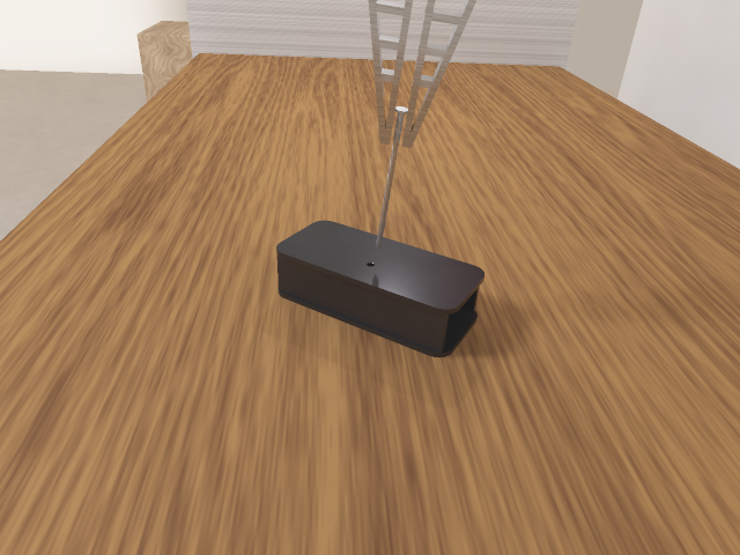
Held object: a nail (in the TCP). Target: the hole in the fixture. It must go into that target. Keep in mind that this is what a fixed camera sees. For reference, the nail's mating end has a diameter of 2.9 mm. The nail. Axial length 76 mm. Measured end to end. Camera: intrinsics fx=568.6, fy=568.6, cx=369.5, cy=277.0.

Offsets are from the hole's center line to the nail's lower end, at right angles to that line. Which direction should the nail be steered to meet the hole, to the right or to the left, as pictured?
It should be steered to the left.
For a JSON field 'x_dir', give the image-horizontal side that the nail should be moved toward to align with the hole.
left
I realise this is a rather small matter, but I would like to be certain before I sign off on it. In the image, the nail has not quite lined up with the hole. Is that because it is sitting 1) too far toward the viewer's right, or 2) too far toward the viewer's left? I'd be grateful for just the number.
1
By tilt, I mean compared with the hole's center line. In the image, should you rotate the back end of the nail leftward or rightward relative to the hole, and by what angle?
Leftward, 5°
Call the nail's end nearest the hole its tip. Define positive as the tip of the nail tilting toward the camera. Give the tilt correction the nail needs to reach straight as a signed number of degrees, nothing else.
4
